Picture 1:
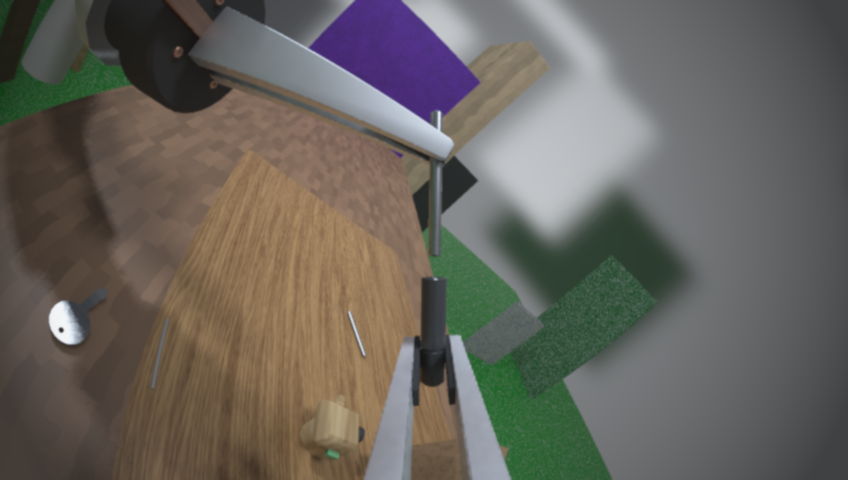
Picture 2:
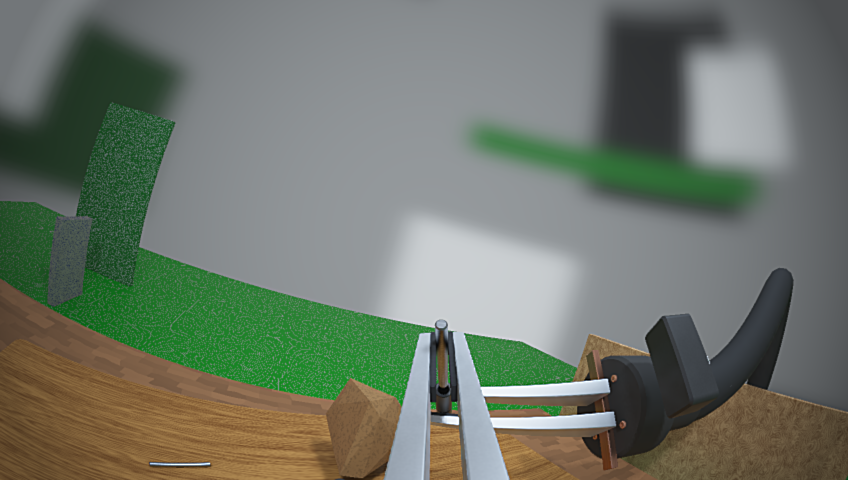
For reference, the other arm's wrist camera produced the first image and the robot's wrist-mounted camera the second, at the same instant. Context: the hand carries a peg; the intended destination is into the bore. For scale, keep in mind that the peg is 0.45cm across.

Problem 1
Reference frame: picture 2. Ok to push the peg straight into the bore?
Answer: Yes. It's lined up and straight, so push it straight in.
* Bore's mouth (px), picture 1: [434, 277]
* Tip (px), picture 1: [434, 256]
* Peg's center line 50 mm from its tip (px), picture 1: [436, 122]
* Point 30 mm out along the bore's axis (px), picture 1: [435, 194]
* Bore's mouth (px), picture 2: [443, 389]
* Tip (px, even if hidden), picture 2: [443, 383]
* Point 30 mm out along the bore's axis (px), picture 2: [442, 364]
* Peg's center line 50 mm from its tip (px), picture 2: [441, 330]
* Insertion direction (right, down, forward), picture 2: [0.05, 0.74, 0.67]
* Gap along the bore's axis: 7.6 mm
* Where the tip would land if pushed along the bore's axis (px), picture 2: [443, 389]
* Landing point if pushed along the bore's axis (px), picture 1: [434, 277]
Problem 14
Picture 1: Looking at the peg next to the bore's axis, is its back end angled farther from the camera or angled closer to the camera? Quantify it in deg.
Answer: 0°
